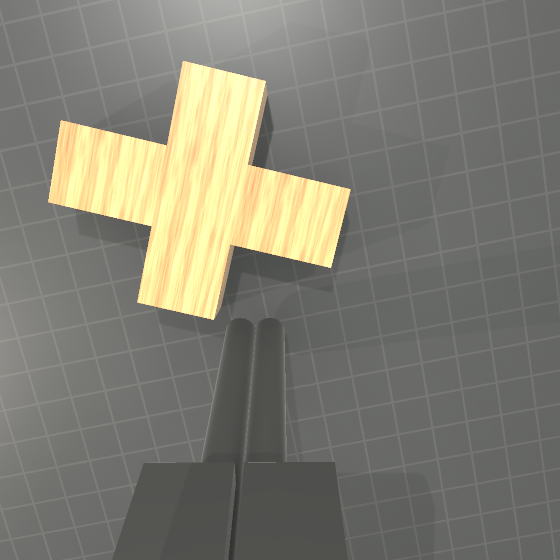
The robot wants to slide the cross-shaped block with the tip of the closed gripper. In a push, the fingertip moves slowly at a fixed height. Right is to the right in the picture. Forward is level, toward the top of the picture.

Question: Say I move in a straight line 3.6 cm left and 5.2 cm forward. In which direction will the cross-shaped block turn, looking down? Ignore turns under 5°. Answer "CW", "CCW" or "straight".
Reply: CW

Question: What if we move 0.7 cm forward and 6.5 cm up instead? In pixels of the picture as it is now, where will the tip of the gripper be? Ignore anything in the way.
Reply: (242, 390)

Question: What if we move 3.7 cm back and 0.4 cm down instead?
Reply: (257, 428)

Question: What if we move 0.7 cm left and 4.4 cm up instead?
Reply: (224, 387)
